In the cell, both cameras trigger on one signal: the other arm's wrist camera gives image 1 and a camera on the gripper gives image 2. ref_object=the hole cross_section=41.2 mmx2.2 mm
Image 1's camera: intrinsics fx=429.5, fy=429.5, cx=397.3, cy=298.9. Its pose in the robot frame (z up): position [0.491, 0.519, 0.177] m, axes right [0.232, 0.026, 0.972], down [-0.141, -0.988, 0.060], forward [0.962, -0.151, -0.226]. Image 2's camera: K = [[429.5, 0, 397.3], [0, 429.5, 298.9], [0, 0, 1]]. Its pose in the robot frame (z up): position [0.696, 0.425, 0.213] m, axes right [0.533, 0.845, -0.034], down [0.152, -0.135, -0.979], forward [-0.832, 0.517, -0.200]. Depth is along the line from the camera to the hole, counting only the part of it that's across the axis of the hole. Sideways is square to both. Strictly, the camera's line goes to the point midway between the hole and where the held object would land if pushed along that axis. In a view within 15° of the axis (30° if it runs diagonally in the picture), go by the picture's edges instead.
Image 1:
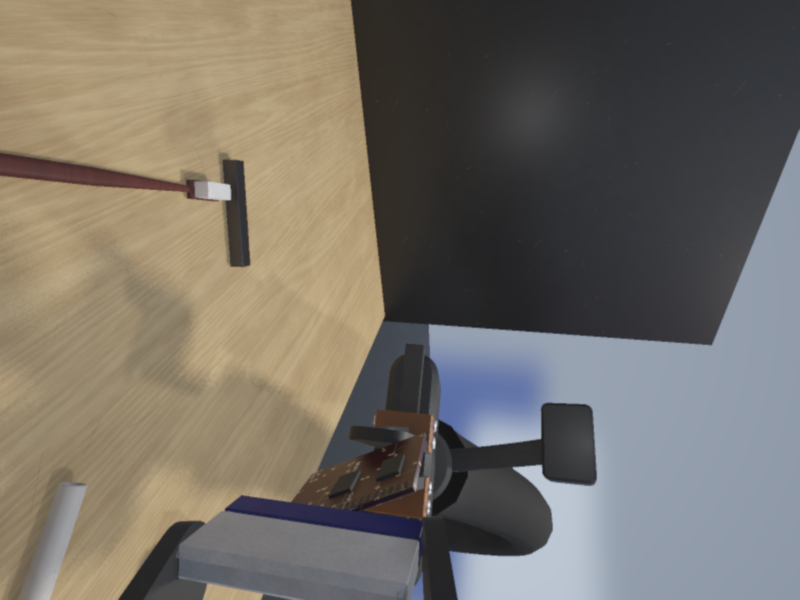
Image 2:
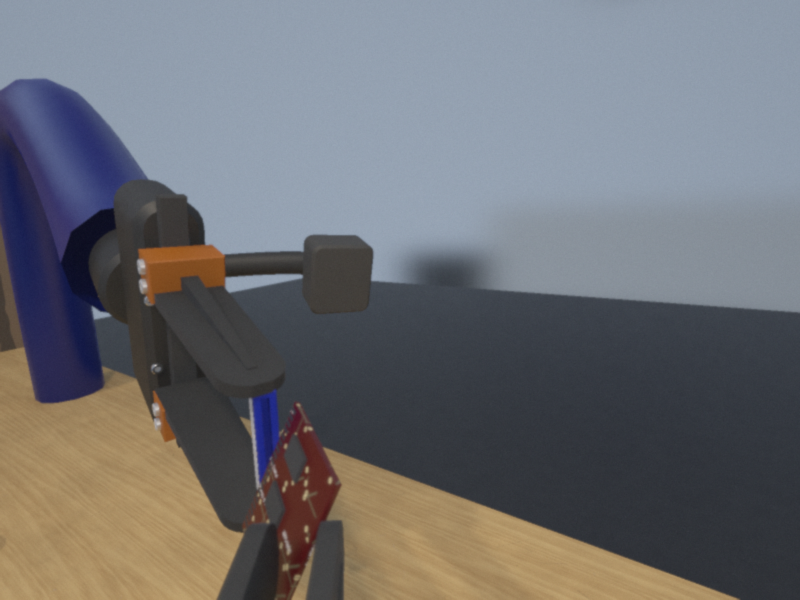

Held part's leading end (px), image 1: (336,516)
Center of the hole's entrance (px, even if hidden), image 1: (328,520)
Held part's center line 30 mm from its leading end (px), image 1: (363,465)
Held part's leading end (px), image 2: (270,464)
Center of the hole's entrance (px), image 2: (270,462)
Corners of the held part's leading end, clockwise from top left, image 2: (294,401), (299,402), (247,524), (242,524)
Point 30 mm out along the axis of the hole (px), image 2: (287,532)
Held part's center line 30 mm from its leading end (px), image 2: (293,541)
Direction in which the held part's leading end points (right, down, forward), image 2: [-0.43, -0.26, 0.86]
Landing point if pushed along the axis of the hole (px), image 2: (269,459)
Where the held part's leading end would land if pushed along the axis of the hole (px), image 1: (333,521)
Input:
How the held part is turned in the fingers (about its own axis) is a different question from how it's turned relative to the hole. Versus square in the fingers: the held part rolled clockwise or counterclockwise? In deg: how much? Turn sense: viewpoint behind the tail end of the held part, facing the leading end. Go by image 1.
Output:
Clockwise, 27°
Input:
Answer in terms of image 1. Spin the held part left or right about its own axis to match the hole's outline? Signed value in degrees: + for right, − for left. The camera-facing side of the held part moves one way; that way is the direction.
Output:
25
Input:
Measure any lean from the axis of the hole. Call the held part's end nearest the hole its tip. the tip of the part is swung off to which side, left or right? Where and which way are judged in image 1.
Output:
right
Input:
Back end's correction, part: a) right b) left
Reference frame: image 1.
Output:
a
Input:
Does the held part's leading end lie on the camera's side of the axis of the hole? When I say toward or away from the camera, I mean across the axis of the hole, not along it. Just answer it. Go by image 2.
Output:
Yes
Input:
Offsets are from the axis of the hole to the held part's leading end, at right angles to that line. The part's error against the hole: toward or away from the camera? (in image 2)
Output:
Toward
